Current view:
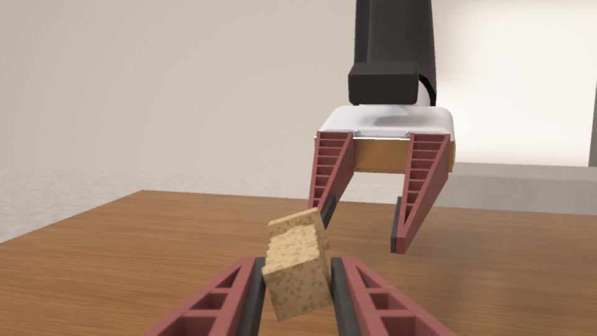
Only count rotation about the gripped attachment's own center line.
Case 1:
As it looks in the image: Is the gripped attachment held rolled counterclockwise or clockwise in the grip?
Counterclockwise
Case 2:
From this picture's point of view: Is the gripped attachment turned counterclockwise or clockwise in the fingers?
Counterclockwise
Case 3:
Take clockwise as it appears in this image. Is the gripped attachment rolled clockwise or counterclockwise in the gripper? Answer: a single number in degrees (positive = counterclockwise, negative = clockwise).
18
